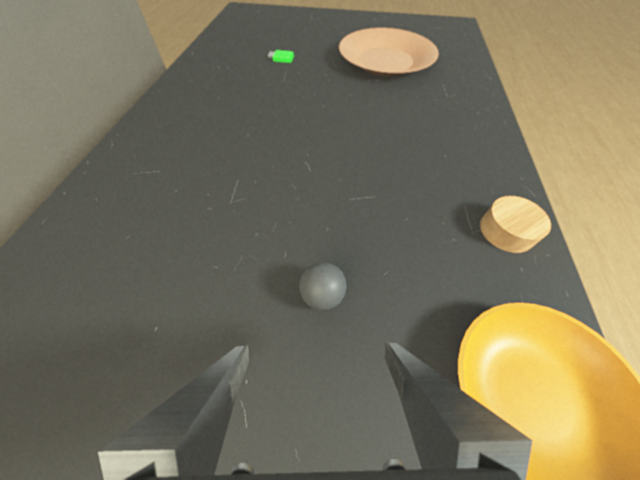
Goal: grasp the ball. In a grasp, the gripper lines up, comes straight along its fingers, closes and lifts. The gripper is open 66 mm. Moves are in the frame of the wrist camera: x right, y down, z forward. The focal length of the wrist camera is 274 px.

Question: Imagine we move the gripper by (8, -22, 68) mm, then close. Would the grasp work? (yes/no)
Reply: yes

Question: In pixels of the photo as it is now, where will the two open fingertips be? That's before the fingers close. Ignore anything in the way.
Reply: (283, 284) and (373, 282)
